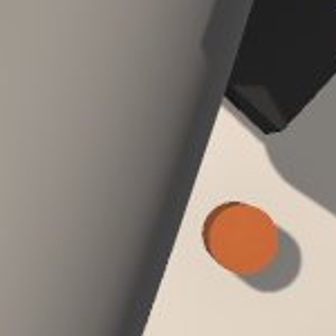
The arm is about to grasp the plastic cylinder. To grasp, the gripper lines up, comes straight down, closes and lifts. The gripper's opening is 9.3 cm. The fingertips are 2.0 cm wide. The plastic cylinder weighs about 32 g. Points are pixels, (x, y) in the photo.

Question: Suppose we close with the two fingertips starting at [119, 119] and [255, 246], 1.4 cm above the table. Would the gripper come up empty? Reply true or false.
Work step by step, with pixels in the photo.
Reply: Way in: a finger hits the plastic cylinder at [265, 266].
Answer: true
